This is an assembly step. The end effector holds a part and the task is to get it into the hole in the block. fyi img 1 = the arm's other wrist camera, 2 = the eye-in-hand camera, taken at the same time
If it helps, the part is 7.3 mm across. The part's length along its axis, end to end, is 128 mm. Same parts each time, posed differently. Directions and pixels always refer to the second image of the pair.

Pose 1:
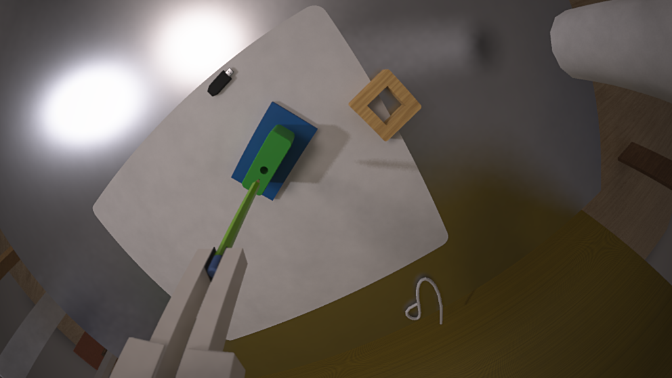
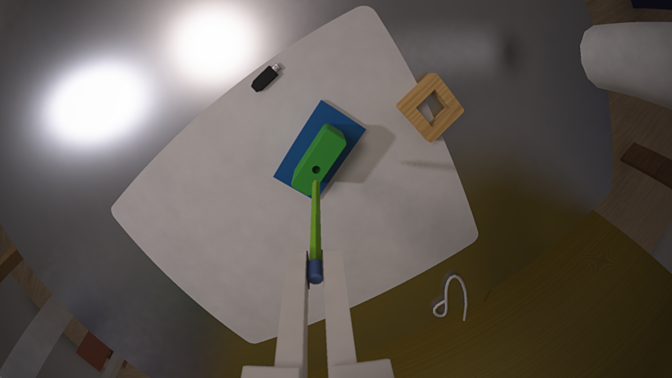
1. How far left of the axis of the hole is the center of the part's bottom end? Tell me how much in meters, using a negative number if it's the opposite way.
0.0000

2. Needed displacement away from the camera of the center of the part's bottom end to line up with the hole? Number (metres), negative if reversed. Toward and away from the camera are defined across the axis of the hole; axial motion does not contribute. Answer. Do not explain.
0.0000

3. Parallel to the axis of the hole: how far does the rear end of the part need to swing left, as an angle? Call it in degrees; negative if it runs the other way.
0
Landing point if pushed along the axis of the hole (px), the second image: [316, 169]
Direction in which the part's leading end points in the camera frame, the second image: [-0.06, -0.41, 0.91]

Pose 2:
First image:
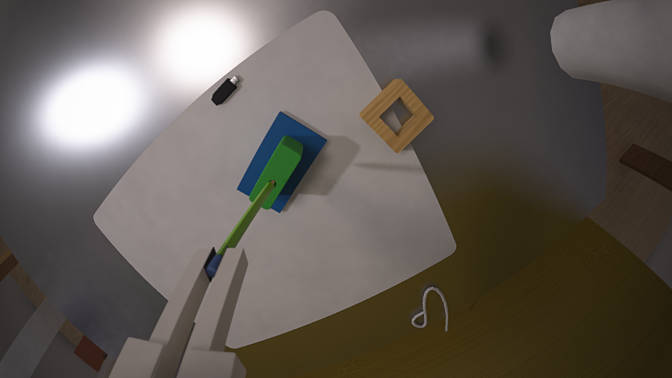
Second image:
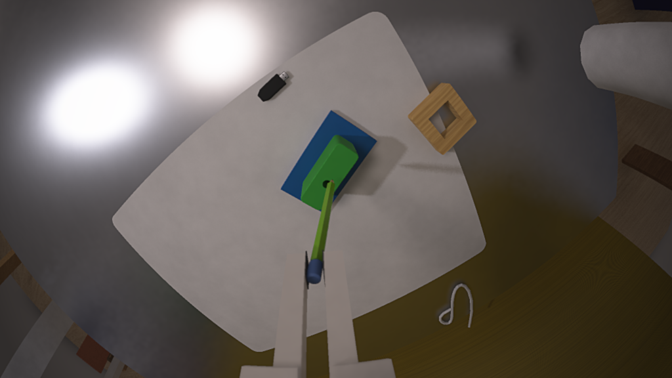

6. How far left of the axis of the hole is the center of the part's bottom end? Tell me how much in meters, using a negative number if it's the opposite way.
-0.0054

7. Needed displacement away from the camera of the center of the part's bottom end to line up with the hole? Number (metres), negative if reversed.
0.0085

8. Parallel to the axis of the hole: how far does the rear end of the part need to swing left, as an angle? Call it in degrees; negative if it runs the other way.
-7
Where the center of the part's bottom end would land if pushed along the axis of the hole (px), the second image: [331, 175]
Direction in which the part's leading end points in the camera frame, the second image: [0.06, -0.40, 0.91]
